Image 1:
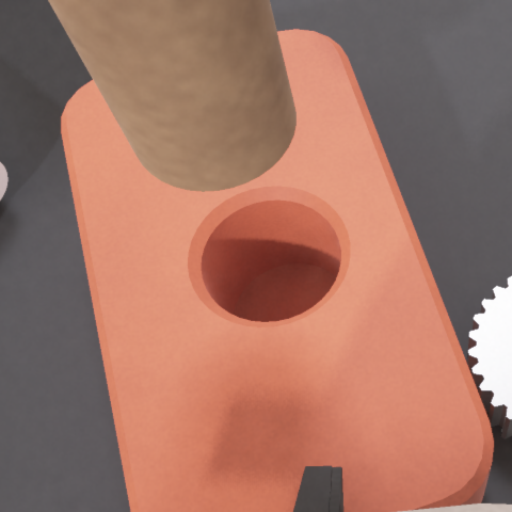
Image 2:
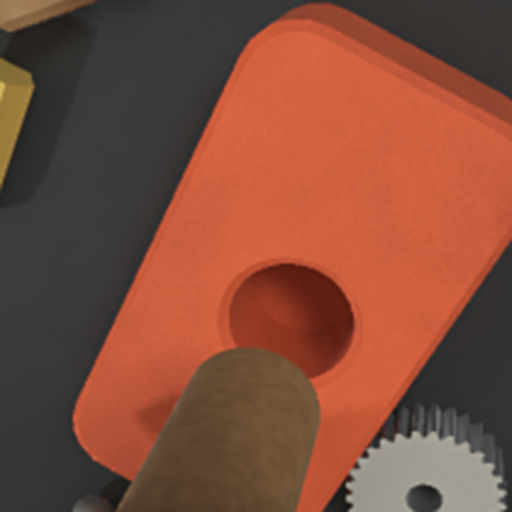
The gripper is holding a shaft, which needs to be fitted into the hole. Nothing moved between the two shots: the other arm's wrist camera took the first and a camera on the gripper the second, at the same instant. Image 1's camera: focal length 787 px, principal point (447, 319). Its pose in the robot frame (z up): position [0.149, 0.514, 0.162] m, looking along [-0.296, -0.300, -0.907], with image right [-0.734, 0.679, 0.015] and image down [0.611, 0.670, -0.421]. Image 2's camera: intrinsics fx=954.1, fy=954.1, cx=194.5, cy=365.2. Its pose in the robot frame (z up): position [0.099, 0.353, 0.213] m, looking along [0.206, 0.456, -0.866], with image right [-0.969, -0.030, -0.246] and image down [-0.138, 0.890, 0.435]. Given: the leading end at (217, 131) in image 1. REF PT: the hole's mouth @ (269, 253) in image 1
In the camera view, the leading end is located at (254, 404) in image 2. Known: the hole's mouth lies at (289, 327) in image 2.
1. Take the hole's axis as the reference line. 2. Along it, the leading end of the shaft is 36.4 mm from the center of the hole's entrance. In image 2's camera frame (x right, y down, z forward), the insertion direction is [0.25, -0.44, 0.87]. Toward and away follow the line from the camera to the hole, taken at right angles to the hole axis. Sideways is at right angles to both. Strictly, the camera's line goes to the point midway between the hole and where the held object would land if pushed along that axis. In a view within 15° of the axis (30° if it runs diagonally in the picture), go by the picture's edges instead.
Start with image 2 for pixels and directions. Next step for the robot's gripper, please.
It's lined up and straight, so push it straight in.
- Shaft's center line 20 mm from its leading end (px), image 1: (178, 31)
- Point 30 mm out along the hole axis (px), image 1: (233, 159)
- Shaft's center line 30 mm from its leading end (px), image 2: (215, 498)
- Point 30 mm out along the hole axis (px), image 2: (262, 392)
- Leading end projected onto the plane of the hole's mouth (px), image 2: (287, 323)
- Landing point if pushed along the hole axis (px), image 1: (265, 252)

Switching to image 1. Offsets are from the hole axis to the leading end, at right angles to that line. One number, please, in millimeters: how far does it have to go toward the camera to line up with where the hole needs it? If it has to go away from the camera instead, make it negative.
+0.7 mm
